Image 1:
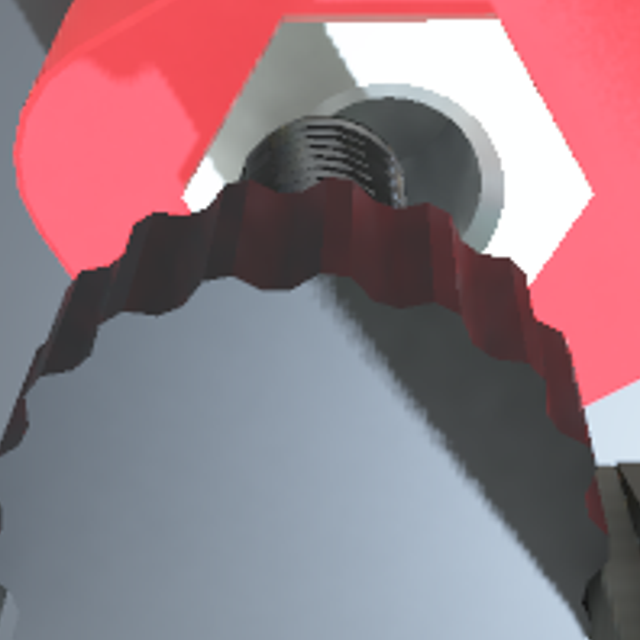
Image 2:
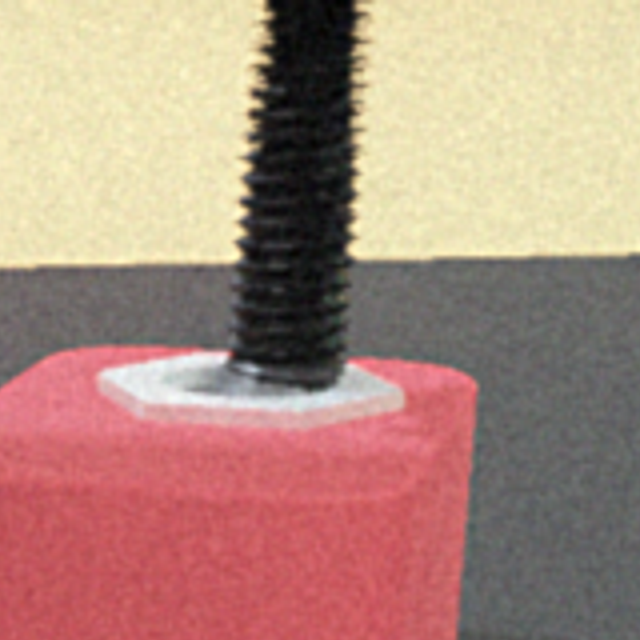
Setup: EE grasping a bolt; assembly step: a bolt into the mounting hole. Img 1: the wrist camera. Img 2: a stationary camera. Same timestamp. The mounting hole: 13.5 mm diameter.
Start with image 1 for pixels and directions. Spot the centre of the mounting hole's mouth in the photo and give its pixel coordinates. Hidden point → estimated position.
x=387, y=195
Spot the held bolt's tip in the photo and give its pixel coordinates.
x=322, y=192
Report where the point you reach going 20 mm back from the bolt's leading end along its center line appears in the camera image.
x=312, y=316
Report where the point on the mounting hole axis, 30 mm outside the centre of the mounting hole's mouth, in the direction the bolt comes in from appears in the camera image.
x=411, y=399
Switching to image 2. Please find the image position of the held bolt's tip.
x=284, y=371
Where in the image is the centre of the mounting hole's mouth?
x=249, y=380
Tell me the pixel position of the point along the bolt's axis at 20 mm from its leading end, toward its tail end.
x=302, y=151
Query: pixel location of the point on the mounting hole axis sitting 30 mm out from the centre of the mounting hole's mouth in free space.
x=266, y=43
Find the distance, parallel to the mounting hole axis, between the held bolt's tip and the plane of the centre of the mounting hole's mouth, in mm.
0.4 mm
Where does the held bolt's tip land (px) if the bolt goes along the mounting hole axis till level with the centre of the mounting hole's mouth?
x=284, y=375
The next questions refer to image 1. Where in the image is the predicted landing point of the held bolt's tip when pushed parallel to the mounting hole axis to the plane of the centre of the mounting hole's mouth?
x=322, y=190
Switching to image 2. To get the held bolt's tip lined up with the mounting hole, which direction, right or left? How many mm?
3.3 mm left
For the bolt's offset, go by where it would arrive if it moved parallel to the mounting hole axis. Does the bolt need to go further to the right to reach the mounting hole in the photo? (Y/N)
N
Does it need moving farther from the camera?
No.
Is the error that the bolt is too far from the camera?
Yes
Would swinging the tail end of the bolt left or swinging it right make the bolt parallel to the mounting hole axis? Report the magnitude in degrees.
1° left
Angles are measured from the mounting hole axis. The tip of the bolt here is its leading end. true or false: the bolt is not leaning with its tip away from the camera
true
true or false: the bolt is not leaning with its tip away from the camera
true
